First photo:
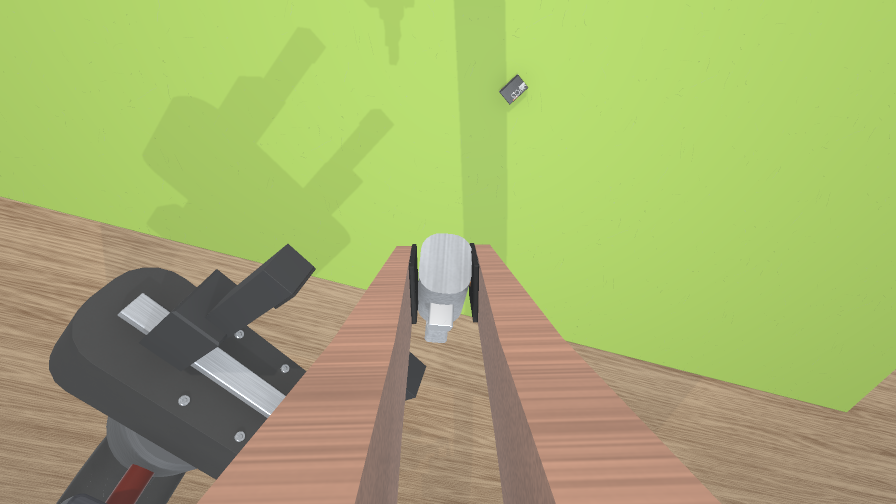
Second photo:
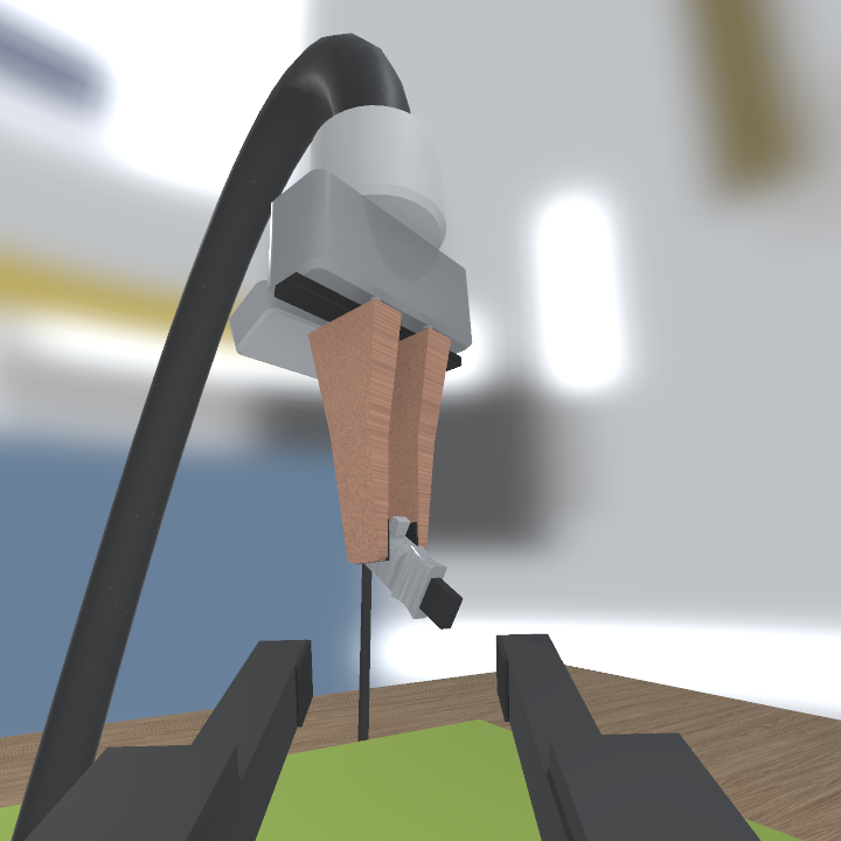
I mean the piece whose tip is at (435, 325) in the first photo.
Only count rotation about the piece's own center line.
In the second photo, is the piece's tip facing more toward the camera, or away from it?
Toward
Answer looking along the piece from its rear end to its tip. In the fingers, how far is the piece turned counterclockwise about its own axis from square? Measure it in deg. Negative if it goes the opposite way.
-5
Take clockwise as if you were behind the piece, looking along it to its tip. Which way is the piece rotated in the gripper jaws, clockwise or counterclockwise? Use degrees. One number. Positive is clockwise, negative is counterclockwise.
5
